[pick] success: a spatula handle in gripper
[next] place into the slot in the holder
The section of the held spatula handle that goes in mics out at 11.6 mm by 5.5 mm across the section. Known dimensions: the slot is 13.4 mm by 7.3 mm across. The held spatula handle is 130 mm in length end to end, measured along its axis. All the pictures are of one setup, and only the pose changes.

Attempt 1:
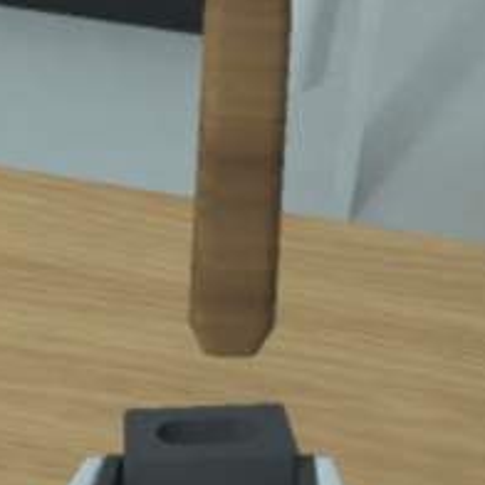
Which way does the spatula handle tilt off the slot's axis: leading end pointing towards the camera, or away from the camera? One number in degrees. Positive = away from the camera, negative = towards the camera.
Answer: -4
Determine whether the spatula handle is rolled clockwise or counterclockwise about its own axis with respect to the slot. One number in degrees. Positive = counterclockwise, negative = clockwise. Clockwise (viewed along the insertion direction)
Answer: +1
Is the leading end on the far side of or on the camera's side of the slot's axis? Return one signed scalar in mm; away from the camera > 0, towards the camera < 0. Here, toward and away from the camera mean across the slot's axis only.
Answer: +5.0
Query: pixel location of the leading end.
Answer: x=230, y=353
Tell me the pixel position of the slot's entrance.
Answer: x=208, y=430

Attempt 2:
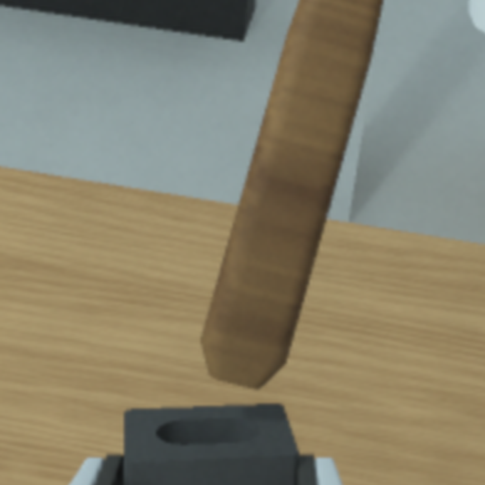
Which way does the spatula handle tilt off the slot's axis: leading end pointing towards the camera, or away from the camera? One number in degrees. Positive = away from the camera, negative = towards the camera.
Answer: -7
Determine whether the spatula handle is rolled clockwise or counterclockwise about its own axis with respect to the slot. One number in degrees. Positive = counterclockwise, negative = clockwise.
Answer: 0
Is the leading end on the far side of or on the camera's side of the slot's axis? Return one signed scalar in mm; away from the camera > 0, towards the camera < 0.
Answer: +0.5
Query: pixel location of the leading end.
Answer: x=234, y=381
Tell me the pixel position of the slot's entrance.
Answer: x=208, y=430

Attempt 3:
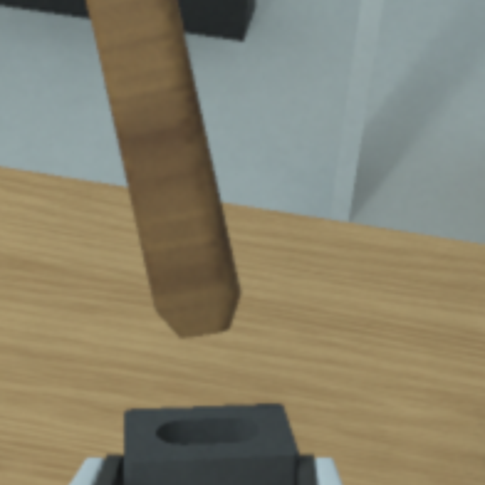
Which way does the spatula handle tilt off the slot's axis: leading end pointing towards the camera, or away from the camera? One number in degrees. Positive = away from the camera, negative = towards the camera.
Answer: -5
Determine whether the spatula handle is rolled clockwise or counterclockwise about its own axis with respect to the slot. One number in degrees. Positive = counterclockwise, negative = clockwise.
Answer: -21
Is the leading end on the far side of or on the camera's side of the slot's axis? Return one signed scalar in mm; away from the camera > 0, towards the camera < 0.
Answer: +0.7
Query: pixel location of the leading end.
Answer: x=204, y=331
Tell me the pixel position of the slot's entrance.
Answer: x=208, y=430

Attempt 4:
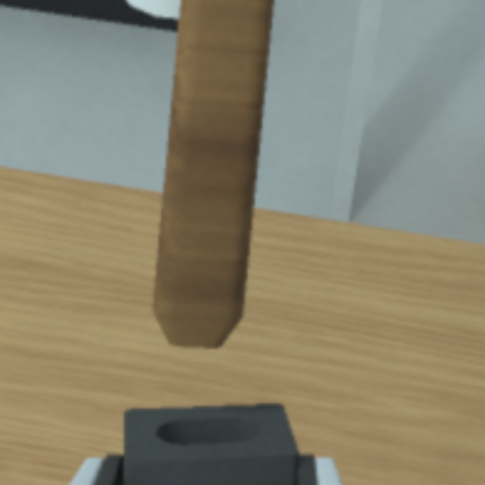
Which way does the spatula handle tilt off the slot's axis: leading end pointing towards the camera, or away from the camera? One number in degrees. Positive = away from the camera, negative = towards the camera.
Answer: -1
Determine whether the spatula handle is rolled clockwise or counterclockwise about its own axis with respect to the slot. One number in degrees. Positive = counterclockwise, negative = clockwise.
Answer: -1
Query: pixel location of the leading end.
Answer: x=195, y=343
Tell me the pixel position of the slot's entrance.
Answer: x=208, y=430

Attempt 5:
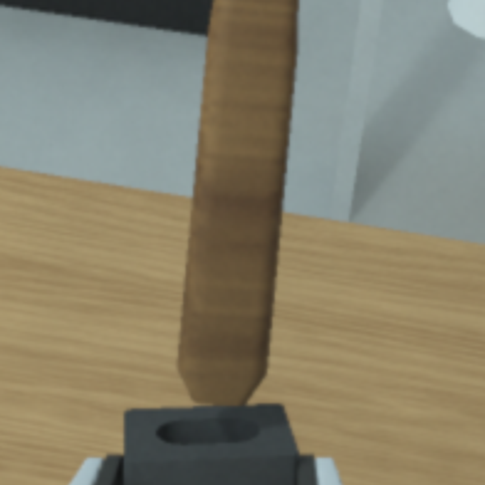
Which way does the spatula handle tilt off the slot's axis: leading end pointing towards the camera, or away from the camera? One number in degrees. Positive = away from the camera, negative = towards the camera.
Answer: -4
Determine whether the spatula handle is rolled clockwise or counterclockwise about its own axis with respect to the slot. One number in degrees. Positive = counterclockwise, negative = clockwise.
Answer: +1
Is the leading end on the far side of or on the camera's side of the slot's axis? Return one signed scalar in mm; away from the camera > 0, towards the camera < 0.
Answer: -1.2
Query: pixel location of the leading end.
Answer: x=219, y=400
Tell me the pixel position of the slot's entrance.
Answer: x=208, y=430

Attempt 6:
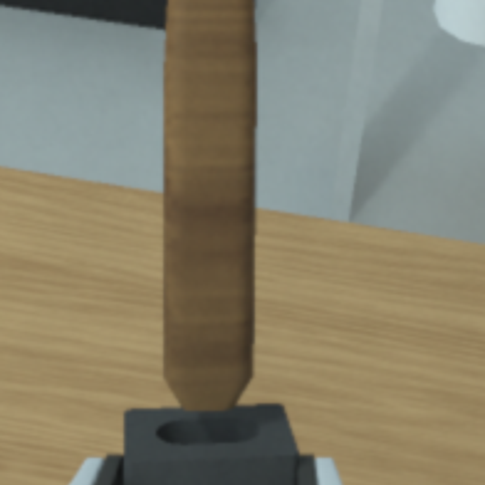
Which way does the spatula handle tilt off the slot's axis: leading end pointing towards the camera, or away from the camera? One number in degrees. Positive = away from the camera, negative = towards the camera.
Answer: 0
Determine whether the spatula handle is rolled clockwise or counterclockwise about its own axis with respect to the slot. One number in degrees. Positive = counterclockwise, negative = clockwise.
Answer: 0
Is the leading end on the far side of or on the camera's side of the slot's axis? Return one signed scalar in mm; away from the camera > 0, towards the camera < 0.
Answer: 0.0
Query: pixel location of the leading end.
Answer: x=208, y=405
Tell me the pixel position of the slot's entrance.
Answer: x=208, y=430

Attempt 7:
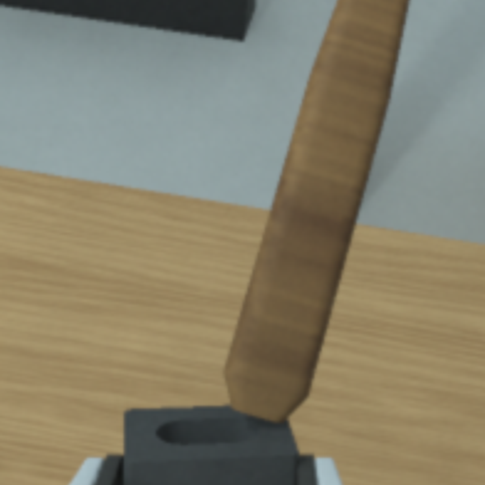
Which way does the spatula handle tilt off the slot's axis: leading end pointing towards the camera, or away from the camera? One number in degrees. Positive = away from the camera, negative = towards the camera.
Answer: -16
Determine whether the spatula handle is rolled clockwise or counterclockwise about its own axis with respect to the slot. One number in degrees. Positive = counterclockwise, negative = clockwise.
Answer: -1
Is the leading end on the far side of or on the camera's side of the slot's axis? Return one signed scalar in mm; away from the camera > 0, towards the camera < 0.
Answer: +1.0
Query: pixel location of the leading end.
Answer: x=257, y=414
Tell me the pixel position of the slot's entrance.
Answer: x=208, y=430

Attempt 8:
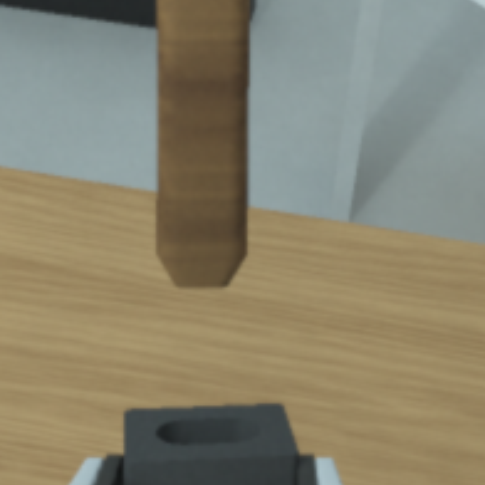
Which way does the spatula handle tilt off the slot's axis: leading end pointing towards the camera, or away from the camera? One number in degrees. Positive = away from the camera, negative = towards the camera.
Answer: 0
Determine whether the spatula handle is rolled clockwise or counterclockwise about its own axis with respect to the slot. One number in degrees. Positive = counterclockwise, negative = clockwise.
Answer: -2
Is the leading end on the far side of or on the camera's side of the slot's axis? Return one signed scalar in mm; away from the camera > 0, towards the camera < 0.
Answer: +1.4
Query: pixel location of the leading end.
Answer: x=201, y=284
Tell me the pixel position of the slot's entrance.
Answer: x=208, y=430
